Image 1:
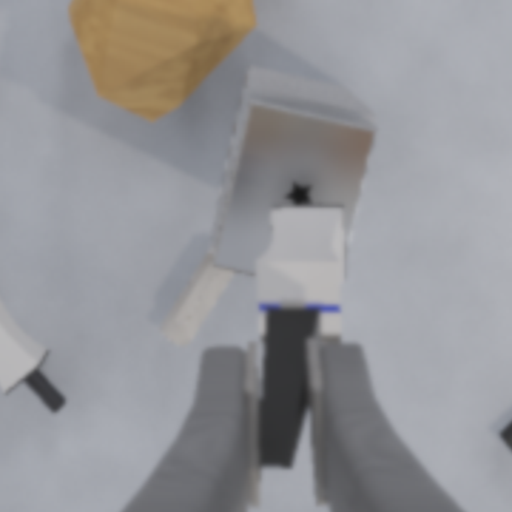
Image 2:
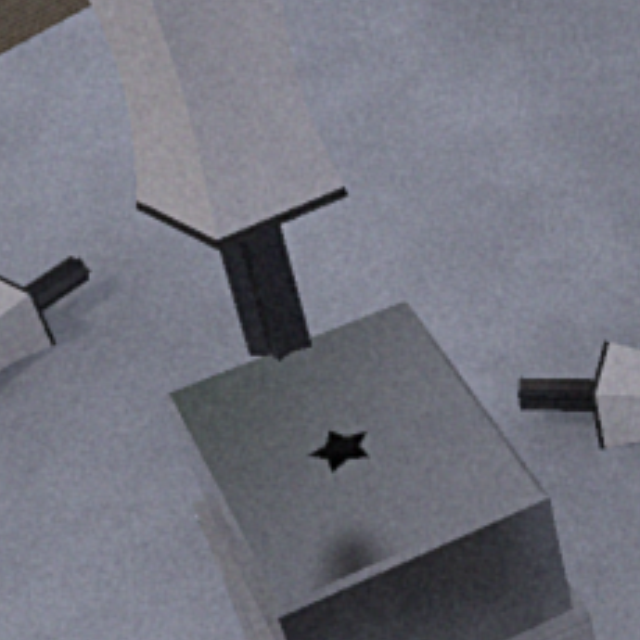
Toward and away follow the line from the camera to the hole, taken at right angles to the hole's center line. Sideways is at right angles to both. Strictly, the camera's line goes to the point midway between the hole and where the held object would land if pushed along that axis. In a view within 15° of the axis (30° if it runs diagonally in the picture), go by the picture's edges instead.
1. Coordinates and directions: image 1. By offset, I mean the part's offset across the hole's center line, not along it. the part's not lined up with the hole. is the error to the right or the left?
to the right
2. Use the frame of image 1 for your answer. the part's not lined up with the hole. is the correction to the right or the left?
to the left
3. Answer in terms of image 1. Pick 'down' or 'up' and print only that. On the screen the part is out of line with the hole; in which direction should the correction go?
up
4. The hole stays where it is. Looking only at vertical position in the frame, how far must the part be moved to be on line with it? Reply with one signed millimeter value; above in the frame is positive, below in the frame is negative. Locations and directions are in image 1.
+1.1 mm
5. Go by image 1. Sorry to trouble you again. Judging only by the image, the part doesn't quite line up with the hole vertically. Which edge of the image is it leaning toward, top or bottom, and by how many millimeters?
Bottom, 1.1 mm
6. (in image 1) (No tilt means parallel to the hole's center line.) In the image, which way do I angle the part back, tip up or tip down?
Tip down
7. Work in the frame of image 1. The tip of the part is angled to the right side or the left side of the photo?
It is angled to the right side.
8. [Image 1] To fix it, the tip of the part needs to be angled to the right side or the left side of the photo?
It needs to be angled to the left side.
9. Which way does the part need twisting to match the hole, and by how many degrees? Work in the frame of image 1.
Clockwise, 15°
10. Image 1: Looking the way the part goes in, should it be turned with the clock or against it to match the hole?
With it
